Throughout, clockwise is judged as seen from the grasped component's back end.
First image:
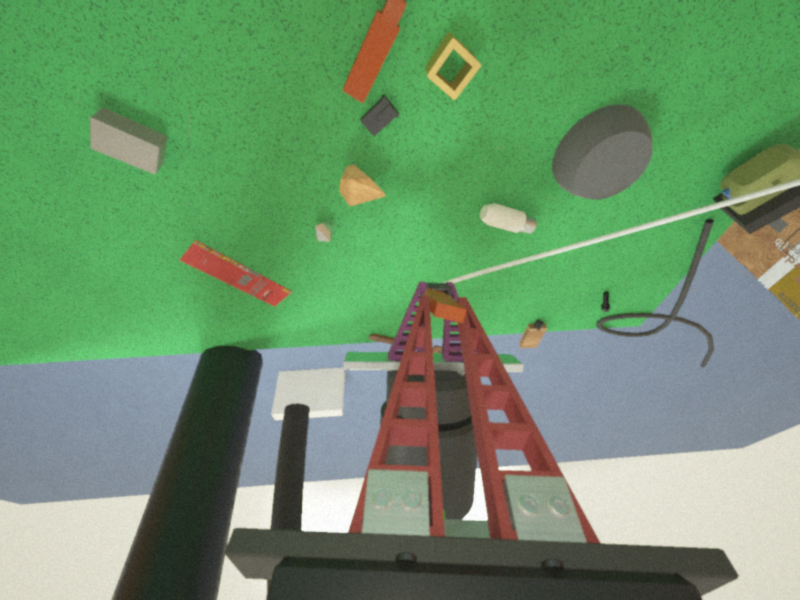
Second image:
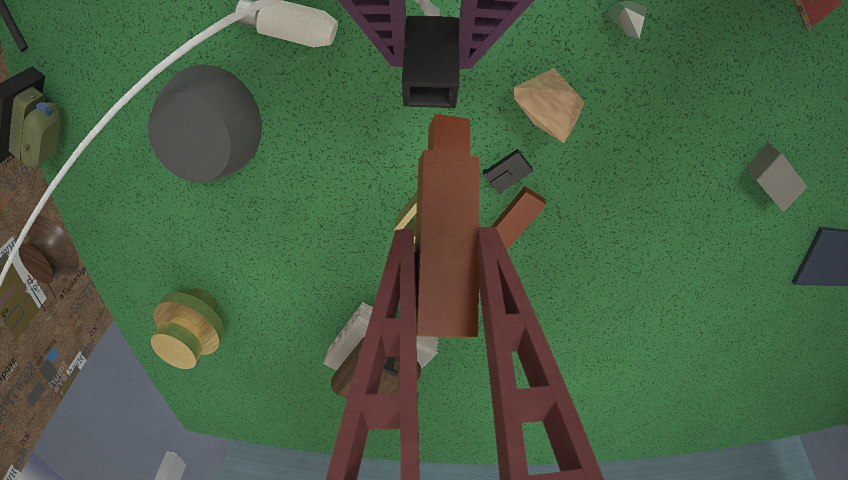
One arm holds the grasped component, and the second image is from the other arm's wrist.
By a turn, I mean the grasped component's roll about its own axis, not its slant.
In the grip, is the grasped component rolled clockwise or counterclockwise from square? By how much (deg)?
clockwise, 12°
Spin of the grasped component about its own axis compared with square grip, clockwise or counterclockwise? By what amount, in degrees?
clockwise, 12°
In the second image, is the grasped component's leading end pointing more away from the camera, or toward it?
away
